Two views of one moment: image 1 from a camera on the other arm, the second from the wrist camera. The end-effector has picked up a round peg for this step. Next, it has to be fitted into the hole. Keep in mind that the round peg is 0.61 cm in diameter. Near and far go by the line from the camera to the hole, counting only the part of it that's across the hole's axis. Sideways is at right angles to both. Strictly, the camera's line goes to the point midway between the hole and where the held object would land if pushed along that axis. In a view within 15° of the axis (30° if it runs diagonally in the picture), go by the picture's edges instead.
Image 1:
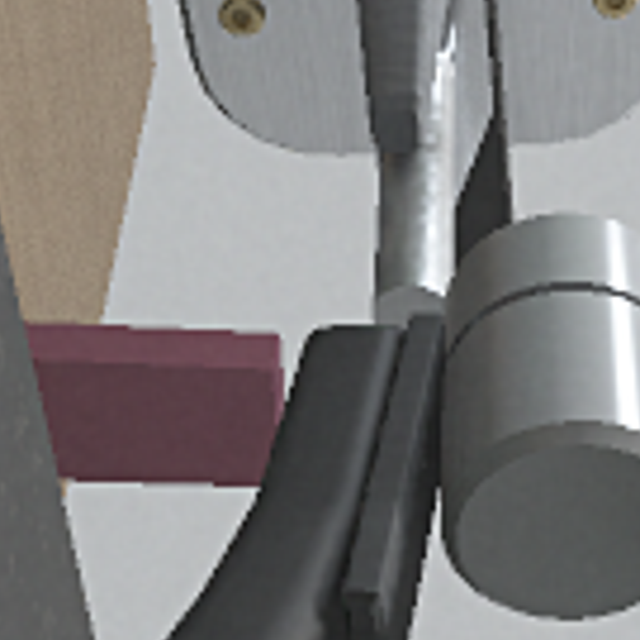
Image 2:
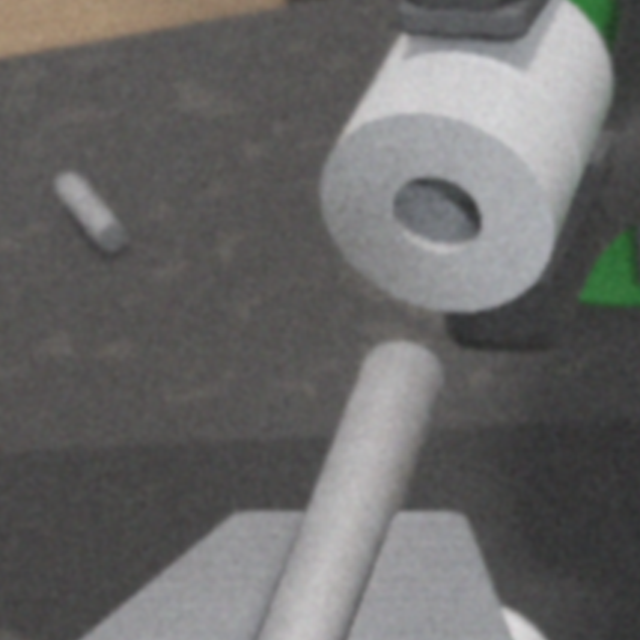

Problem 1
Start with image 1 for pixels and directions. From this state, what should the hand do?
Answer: Swing the round peg's rear end 4° away from the camera, pivoting on its tip. Move the round peg 11 mm right and 4 mm towards the camera. Then push it straight in.

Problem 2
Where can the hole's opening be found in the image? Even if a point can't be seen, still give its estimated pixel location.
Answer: (563, 310)

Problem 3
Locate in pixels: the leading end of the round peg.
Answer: (412, 315)

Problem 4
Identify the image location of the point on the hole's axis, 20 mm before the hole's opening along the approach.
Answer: (553, 164)

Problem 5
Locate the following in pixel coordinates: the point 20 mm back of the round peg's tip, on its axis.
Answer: (417, 160)

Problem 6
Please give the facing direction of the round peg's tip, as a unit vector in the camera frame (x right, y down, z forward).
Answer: [0.12, 0.63, -0.77]

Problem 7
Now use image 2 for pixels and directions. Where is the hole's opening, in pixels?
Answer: (437, 215)

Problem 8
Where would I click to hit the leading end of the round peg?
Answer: (404, 373)

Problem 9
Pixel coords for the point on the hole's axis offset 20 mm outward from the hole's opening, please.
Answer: (360, 372)

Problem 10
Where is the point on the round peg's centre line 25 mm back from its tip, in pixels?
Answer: (325, 594)

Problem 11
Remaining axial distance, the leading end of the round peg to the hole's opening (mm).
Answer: 5 mm

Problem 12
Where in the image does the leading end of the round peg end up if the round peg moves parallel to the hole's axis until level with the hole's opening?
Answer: (420, 338)

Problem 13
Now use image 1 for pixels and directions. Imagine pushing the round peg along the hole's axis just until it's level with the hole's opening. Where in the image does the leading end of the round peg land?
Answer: (411, 353)

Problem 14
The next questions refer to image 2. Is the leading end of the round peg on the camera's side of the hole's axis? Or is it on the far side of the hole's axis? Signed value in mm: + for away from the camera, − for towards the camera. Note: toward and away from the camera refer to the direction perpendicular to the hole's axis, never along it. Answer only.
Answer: 12

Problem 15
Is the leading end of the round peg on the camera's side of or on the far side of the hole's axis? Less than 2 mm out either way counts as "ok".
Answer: far side
